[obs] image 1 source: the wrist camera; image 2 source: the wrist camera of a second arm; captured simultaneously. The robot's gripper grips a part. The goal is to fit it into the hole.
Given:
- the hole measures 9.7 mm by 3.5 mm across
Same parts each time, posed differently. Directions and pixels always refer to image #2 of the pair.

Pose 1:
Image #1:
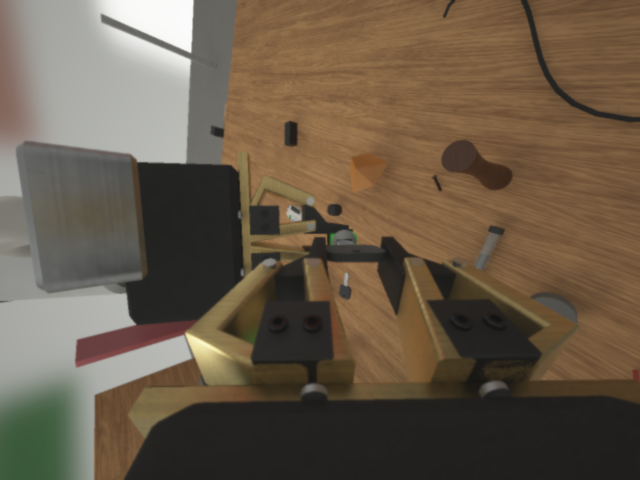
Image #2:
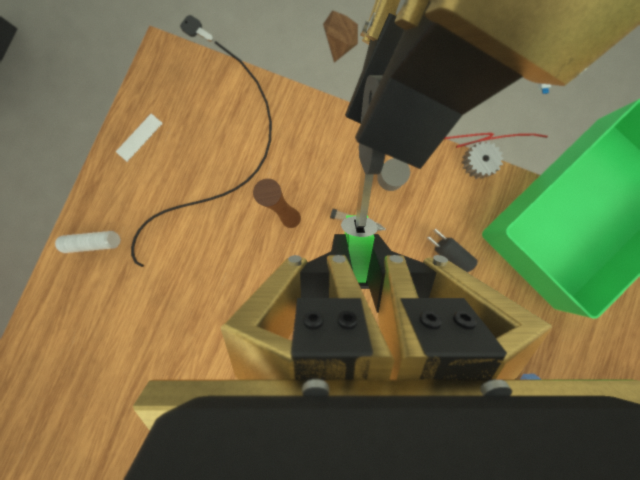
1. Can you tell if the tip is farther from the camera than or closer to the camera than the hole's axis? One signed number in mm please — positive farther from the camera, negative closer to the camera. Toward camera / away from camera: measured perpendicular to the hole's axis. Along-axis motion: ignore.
-0.2
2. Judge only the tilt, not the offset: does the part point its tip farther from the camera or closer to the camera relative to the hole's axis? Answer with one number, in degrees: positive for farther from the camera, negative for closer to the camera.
0
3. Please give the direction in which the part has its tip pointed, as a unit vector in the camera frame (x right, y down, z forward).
[0.00, 0.78, 0.63]
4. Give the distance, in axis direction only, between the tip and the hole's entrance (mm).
0.2

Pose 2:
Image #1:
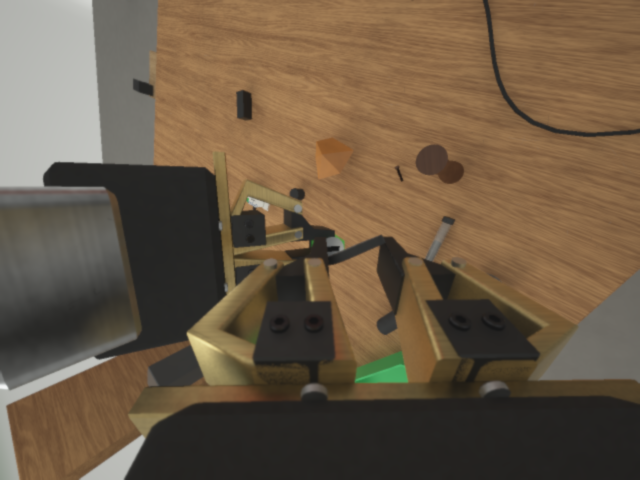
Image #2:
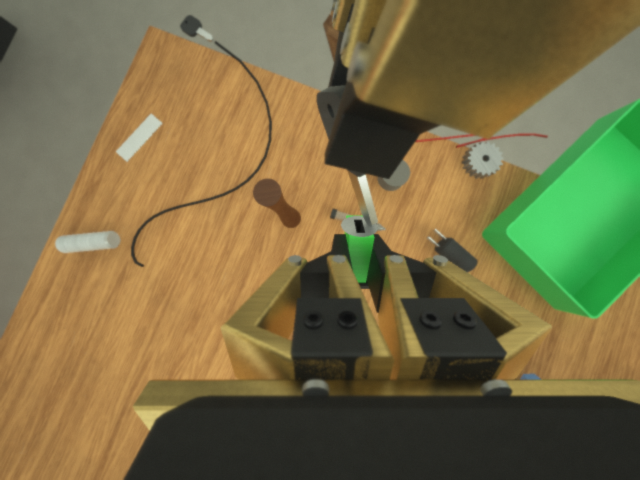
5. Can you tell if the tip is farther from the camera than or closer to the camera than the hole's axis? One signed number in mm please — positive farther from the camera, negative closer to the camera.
1.3
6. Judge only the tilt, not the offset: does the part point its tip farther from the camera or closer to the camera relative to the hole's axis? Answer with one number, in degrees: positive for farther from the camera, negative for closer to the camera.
6
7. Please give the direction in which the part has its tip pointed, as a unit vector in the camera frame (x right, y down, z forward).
[0.36, 0.72, 0.59]
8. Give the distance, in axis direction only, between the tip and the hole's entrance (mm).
0.8

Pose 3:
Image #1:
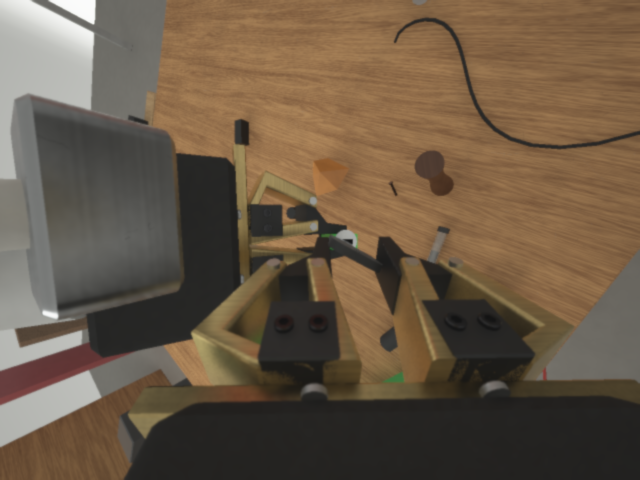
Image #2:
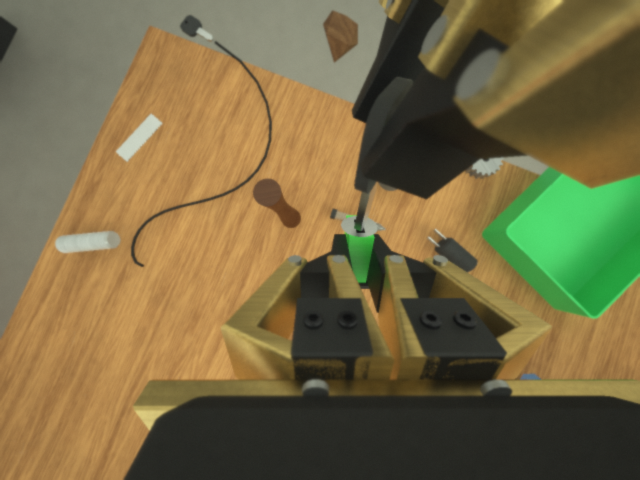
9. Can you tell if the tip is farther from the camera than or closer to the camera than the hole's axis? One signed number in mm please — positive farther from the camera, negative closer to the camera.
-1.5
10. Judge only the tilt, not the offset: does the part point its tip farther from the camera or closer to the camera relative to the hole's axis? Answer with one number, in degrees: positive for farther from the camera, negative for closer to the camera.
15
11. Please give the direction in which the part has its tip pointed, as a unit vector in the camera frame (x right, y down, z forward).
[-0.02, 0.59, 0.81]
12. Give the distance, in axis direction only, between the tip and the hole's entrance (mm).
0.6

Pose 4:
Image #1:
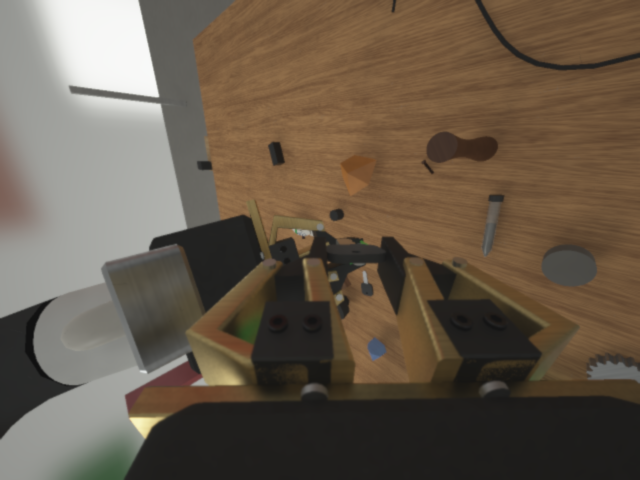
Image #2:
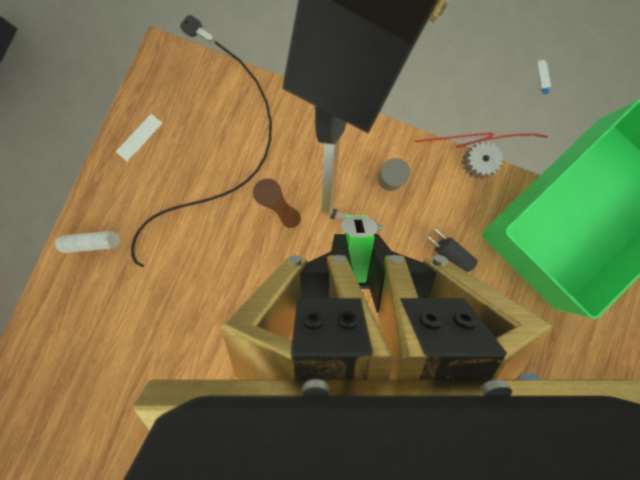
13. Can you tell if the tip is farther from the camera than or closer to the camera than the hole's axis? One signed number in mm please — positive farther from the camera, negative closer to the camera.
-10.6
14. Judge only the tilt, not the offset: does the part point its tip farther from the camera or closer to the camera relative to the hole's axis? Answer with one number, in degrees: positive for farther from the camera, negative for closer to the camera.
0
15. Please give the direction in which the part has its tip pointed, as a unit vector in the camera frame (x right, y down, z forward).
[-0.04, 0.78, 0.62]
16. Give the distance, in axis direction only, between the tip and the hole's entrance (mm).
11.8

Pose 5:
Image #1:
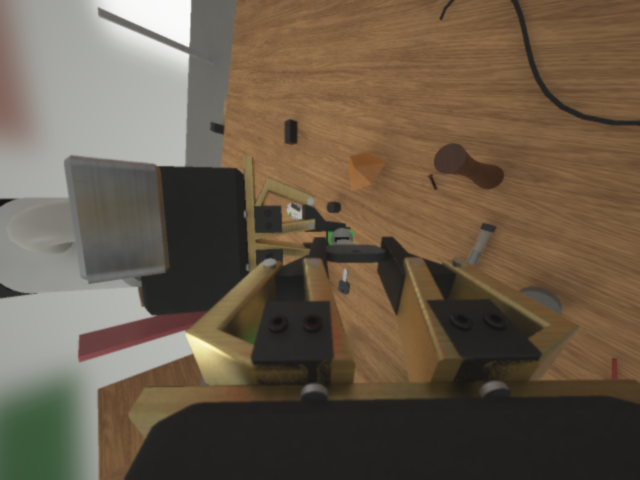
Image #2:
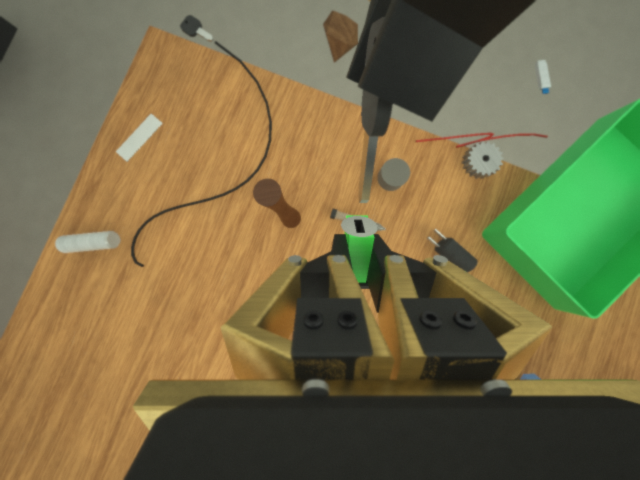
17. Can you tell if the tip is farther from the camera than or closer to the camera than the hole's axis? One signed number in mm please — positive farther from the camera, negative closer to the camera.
0.0
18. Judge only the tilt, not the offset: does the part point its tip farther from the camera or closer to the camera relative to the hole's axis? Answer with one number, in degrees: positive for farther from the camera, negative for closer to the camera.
0
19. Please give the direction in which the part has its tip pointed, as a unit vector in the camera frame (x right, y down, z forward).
[0.01, 0.78, 0.62]
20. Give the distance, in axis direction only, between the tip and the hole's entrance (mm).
11.4
